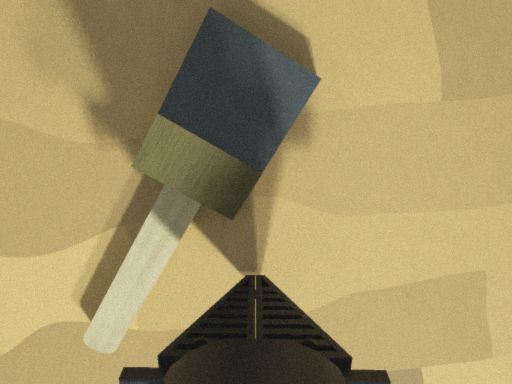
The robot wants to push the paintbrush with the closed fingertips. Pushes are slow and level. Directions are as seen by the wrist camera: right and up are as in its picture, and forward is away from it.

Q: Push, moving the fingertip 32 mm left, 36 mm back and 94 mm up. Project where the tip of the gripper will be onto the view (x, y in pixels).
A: (177, 75)

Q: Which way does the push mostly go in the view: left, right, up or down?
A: up

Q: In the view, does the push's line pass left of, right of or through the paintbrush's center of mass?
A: Right of it

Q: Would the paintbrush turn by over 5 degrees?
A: Yes.
